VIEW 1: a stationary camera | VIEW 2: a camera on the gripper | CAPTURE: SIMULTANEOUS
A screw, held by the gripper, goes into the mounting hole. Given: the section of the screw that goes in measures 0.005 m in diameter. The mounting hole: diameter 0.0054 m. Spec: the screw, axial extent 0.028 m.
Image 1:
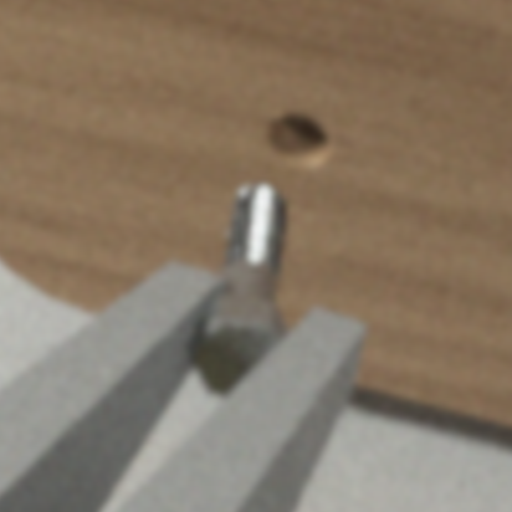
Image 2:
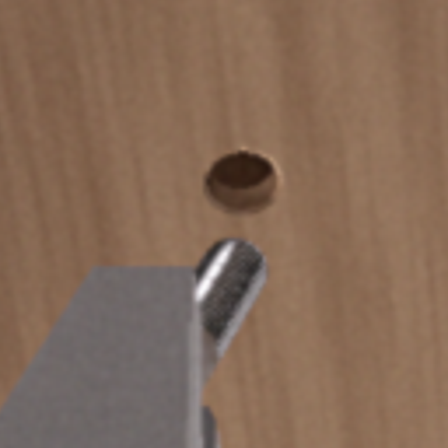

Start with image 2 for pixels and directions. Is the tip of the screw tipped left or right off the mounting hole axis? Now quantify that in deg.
15° right

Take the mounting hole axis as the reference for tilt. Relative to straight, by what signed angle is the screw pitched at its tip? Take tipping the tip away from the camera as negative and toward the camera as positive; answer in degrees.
-12°

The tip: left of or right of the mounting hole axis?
Left
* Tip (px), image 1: (260, 208)
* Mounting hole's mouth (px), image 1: (298, 140)
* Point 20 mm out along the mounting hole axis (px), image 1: (230, 282)
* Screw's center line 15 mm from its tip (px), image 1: (249, 289)
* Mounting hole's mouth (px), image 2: (242, 183)
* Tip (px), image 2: (236, 266)
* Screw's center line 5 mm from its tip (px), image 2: (217, 295)
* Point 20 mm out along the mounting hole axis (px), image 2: (249, 341)
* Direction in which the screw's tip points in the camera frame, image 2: [0.06, -0.27, 0.96]
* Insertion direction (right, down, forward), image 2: [-0.19, -0.46, 0.87]
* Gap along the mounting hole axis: 10.7 mm
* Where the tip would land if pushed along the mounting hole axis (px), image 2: (233, 186)
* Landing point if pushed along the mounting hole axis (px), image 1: (296, 133)

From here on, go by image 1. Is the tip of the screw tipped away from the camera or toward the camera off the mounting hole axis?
Away
